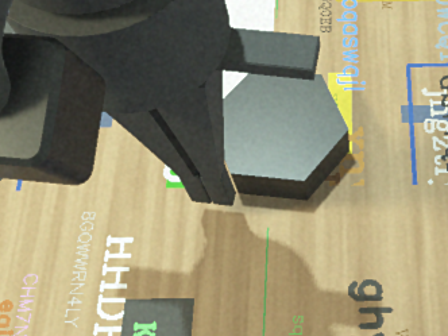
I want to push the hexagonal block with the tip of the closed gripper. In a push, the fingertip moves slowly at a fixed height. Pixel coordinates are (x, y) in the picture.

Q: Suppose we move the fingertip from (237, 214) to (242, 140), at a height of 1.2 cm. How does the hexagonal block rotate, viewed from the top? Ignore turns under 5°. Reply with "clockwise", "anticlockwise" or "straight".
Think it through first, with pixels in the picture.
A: In the picture, it goes mostly up.
The center of mass is at (280, 133).
The push's line passes left of the center of mass.
Pushing up, left of the center of mass, turns it clockwise.
Answer: clockwise
